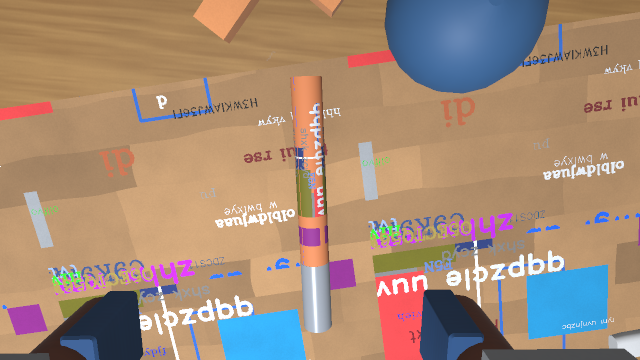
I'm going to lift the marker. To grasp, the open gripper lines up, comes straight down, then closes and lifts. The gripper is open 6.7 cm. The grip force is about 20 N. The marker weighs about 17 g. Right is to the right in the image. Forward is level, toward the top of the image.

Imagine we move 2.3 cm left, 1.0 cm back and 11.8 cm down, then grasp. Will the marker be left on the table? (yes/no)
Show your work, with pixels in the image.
Open fingertips: [194, 215] and [318, 215]
Their height above the table: 0.9 cm
Way in: a finger hits the marker at [319, 232].
Answer: yes

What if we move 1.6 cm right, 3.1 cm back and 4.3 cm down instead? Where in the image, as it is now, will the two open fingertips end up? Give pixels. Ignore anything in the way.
[245, 330] and [427, 329]

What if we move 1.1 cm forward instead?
[136, 280] and [423, 279]

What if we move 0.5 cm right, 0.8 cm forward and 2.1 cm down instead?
[187, 257] and [419, 256]
